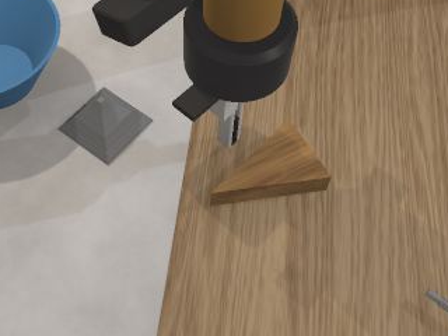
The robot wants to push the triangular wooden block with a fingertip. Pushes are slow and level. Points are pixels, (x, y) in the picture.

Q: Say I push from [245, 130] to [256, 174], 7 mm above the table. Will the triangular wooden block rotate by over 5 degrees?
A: Yes
